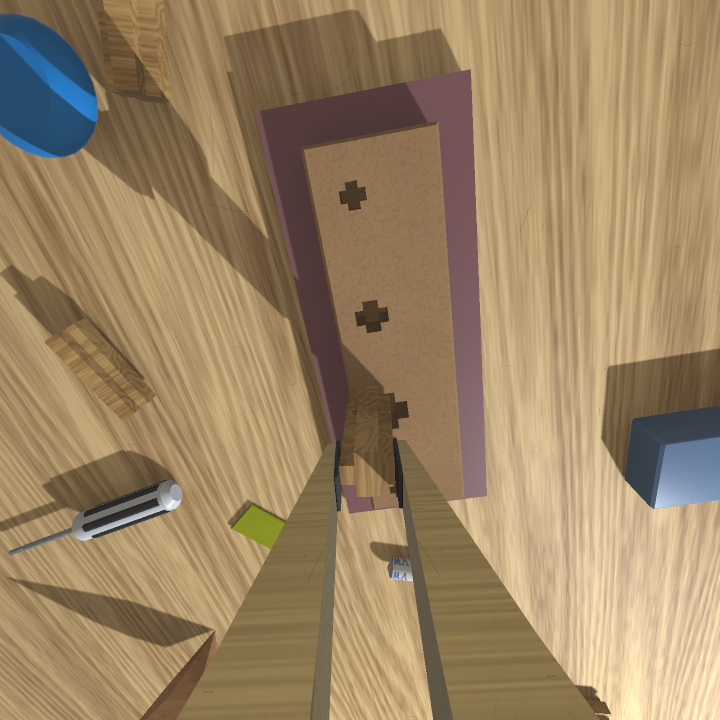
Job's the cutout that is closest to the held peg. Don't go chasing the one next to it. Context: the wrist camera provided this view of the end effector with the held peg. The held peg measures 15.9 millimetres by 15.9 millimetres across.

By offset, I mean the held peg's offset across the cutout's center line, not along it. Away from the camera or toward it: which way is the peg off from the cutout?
toward
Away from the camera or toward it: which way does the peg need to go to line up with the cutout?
away
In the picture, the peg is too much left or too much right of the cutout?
Too much left
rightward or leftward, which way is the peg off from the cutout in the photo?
leftward
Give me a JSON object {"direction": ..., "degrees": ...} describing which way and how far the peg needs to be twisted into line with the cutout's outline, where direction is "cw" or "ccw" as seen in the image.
{"direction": "ccw", "degrees": 7}
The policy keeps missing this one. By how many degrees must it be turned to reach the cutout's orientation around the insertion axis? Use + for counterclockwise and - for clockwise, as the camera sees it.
7°
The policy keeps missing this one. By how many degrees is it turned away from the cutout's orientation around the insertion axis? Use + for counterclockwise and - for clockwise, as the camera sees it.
-7°
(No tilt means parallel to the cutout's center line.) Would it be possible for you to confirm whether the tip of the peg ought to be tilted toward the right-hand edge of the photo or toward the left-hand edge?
It ought to be tilted toward the left-hand edge.
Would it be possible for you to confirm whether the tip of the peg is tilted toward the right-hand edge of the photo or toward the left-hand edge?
It is tilted toward the right-hand edge.
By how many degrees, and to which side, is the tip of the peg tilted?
2° to the right
